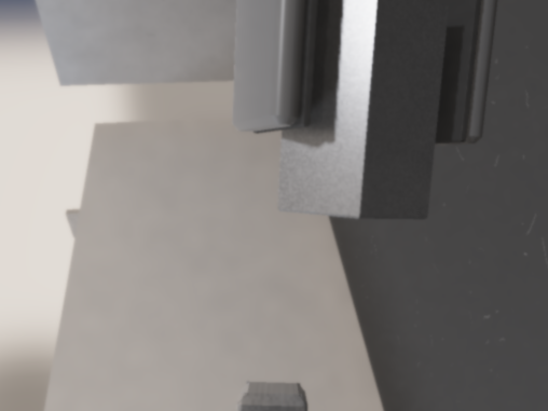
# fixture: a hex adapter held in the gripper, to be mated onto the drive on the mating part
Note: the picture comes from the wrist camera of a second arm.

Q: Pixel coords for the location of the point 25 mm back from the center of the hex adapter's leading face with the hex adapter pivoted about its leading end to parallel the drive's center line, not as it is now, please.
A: (353, 35)
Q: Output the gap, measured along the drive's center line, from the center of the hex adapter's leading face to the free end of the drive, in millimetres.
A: 25.1 mm
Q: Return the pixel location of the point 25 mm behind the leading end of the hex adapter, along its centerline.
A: (361, 25)
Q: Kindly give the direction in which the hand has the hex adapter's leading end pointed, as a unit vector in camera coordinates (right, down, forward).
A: [-0.06, 0.98, 0.17]
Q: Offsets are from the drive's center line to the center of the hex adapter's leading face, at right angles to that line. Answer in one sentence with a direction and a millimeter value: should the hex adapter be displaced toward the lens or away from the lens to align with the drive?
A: It should be displaced 1.2 mm toward the lens.
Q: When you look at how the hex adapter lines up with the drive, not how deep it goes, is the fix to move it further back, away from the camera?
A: No
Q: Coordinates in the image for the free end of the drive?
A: (273, 387)
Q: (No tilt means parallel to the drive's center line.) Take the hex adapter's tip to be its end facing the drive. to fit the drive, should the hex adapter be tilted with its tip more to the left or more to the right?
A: right
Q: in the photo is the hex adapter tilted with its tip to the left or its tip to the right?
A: left
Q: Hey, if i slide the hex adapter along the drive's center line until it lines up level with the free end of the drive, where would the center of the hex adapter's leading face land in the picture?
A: (341, 388)
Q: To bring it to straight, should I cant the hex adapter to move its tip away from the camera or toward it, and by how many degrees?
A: Tip toward the camera, 9°
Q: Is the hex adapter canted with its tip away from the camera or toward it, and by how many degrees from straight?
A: Tip away from the camera, 9°
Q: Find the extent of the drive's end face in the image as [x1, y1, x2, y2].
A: [243, 380, 302, 395]
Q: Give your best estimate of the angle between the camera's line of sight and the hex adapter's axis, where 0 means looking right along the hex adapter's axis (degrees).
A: 87 degrees
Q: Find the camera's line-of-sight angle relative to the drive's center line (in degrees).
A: 77 degrees
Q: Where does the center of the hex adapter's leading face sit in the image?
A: (347, 212)
